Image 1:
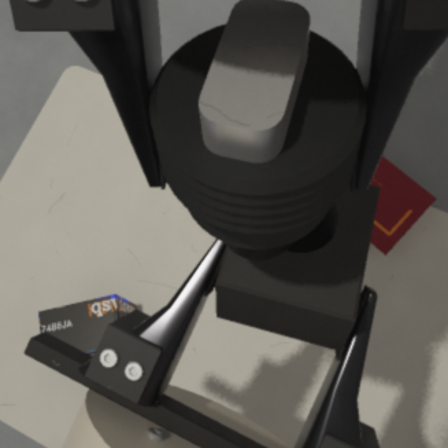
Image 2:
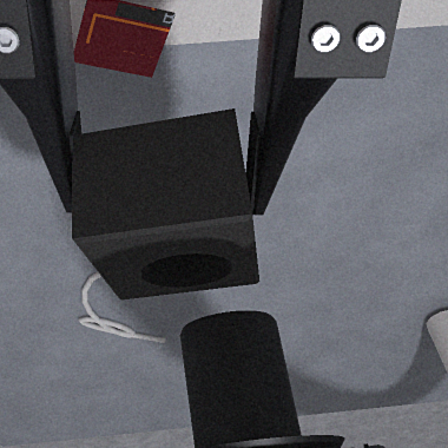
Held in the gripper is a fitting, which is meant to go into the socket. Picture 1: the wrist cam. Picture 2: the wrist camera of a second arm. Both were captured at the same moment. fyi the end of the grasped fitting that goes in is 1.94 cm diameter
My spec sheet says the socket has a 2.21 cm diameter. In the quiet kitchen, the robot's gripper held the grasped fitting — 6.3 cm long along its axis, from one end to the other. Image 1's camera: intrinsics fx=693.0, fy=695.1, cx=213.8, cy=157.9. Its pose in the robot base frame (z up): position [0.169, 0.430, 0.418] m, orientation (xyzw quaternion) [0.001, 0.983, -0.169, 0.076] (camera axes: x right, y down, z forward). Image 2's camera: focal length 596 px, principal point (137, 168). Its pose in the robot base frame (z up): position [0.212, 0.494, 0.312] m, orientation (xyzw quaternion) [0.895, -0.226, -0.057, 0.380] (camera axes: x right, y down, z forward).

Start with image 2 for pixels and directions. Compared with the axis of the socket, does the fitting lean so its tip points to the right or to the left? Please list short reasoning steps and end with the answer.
Tip at (227, 325)
20 mm back along its center line: (246, 433)
If it were straight, that would be at (241, 434)
The difference has a component of 4.8 px to the right
At about 5.5 px/mm, that's 4.8 / 5.5 = 0.9 mm
Its tail end leans asin(0.9 / 20) = 3° that way, so its tip points to the left
Final answer: Left

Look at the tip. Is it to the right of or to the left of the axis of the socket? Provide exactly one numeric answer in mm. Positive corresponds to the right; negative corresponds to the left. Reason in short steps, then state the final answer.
Tip at (227, 325), socket at (186, 271)
Gap along the axis ≈ 17.8 mm
Pushed straight in, it lands at (216, 243)
Its miss has a component of 33.2 px to the right
Scale that way ≈ 4.42 px/mm
Offset = 33.2 / 4.42 = 7.5 mm
Final answer: 7.5

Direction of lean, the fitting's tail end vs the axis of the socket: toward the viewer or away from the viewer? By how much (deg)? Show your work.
If it were straight, the fitting would be seen about 75° from end-on
It's seen about 74° from end-on
Its tail end leans 75 - 74 = 1° toward the viewer, so its tip points away from the viewer
Final answer: Toward, 1 deg

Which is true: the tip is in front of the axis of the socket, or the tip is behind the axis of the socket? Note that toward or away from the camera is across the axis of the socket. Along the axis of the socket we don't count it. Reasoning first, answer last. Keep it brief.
Image 2: tip at (227, 325), socket at (186, 271)
Image 1: tip at (258, 225), socket at (298, 216)
Let g be the gap along the axis, d the offset away from image 2's camera, and s the offset to the right in image 2
s ≈ 7.5 mm
In image 2 it looks 11.3 mm out along the axis: 0.94 g + 0.35 d - 0.01 s = 11.3
In image 1 it looks -4.2 mm out along the axis: 0.47 g + 0.88 d + 0.11 s = -4.2
Solving: g = 17.8 mm, d = -15.2 mm
Final answer: In front
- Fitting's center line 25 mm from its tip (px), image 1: (257, 173)
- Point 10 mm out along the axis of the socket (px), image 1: (302, 199)
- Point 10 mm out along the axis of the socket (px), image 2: (190, 312)
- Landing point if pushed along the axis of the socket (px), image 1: (255, 255)
